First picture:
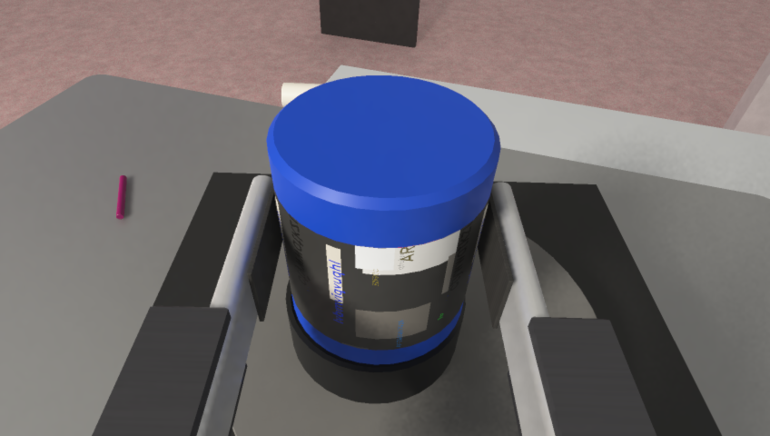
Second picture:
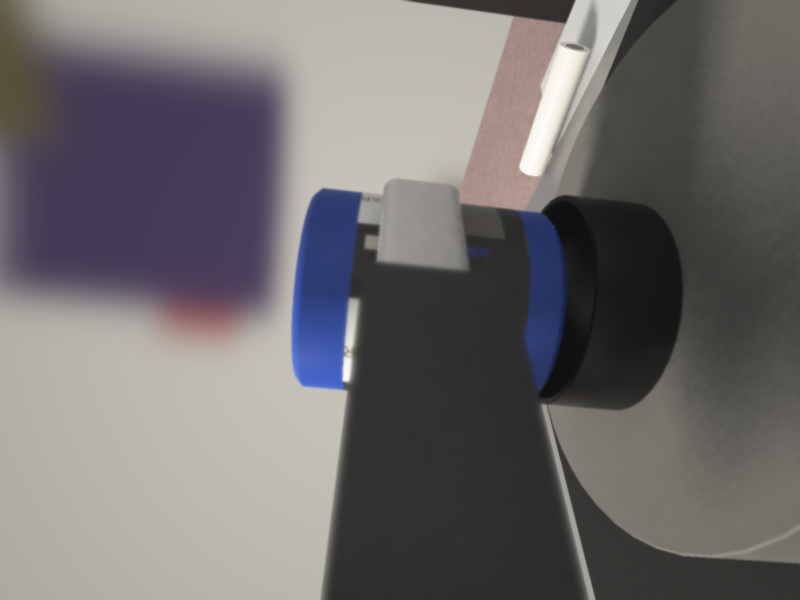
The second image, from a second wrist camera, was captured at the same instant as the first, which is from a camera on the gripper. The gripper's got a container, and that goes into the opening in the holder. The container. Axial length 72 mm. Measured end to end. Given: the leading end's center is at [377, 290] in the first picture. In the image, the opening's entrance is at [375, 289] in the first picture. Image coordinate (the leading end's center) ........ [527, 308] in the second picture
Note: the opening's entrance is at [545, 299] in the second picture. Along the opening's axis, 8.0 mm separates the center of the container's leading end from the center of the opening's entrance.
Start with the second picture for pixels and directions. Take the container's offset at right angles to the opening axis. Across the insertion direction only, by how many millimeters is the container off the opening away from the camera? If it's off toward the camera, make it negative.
-5 mm

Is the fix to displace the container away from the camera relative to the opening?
Yes

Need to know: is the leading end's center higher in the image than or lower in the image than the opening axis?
lower

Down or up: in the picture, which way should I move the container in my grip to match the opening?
up

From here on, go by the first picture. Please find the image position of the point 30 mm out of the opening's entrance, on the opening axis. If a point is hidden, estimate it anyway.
[377, 237]

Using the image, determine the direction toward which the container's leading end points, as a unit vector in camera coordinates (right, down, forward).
[-0.02, 0.73, 0.68]

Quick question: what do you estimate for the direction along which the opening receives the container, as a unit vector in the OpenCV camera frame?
[-0.02, 0.73, 0.68]

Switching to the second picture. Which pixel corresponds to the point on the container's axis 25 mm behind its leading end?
[453, 301]

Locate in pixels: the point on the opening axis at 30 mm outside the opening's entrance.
[460, 291]

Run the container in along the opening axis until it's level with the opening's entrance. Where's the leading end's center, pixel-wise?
[550, 311]

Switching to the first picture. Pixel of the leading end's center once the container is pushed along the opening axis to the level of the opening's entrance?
[377, 302]

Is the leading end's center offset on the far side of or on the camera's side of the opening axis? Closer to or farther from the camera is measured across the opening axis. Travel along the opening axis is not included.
camera's side
